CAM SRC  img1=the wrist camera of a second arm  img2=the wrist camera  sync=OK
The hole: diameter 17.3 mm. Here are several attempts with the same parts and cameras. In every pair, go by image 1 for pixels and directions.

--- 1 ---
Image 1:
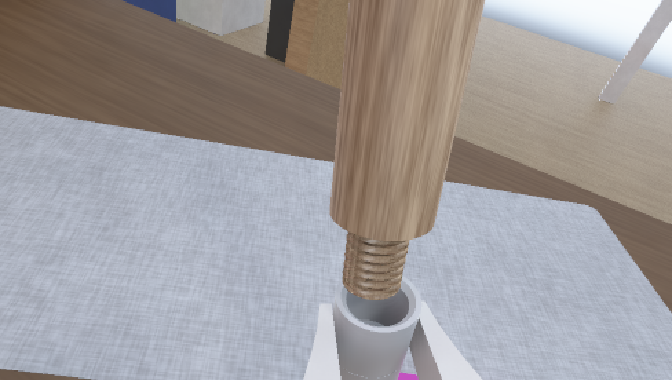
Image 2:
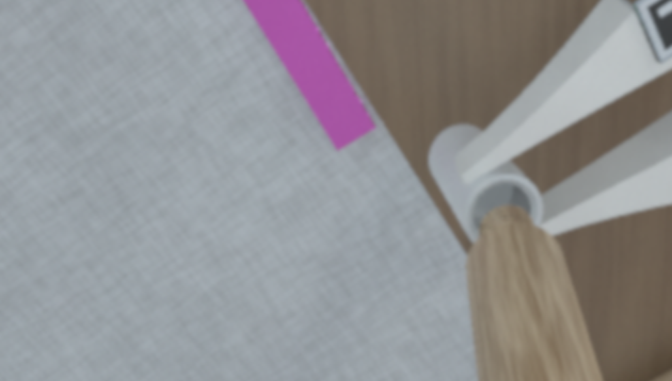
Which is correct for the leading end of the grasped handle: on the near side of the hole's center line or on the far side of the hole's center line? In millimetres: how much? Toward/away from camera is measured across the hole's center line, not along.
0.9 mm to the far side
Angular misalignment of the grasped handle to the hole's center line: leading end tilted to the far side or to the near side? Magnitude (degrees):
10.5° to the near side
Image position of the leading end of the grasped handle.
(370, 283)
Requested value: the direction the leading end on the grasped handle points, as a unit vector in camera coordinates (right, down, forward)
[-0.03, 0.82, 0.58]
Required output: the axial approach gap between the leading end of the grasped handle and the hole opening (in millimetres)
4.0

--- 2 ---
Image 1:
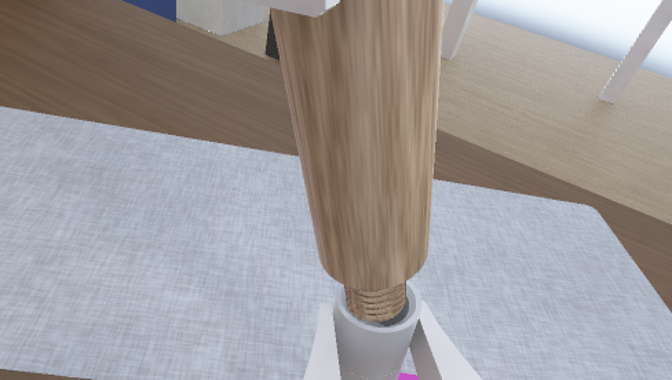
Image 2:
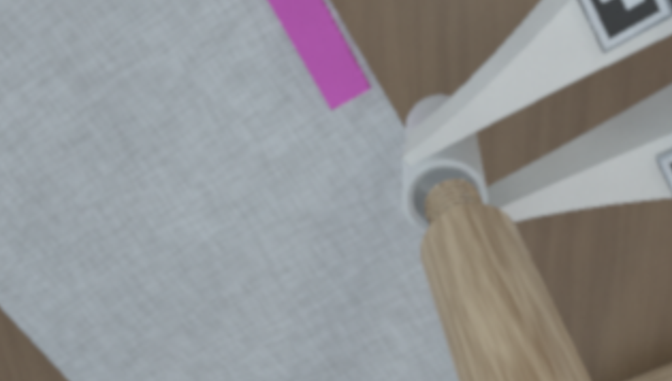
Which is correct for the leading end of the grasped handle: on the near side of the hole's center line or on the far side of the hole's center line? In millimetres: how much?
1.9 mm to the near side
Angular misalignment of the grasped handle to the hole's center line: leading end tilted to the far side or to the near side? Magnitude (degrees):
8.0° to the far side
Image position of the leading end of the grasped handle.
(375, 298)
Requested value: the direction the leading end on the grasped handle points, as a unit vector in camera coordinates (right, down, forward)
[0.17, 0.62, 0.77]
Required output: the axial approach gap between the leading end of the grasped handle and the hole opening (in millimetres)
1.7

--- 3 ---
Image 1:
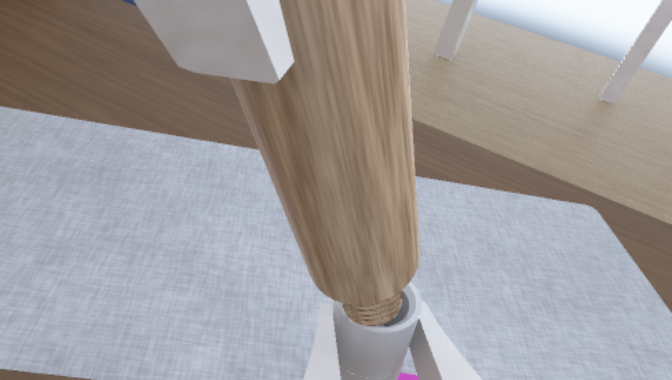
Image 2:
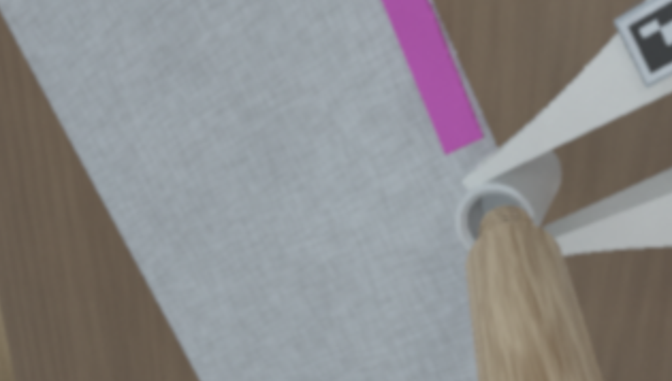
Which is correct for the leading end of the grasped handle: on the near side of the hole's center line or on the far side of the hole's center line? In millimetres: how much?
3.6 mm to the near side
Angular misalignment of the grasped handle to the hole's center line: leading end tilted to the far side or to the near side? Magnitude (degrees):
14.7° to the far side
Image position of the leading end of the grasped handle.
(372, 300)
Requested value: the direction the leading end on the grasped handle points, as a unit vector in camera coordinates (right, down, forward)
[0.24, 0.53, 0.81]
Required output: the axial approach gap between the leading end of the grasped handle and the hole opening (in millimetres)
2.5

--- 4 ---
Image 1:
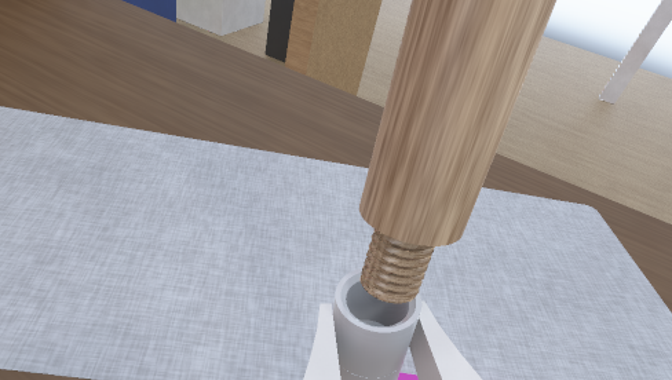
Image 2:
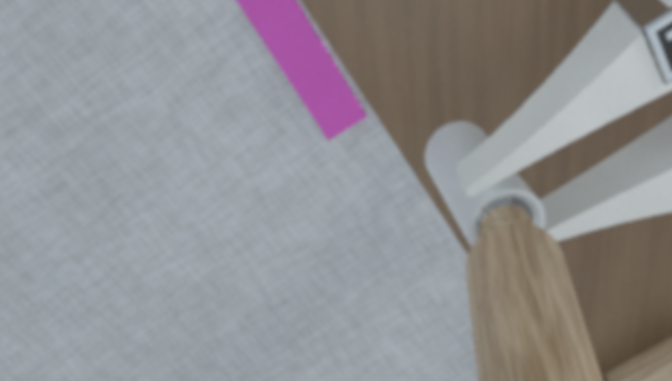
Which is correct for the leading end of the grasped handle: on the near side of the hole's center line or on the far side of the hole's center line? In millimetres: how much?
1.1 mm to the far side
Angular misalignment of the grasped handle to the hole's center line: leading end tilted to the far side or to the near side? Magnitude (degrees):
11.8° to the near side
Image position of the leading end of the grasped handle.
(388, 285)
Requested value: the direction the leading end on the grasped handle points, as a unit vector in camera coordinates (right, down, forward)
[-0.14, 0.80, 0.58]
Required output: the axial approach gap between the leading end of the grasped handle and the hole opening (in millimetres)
4.2
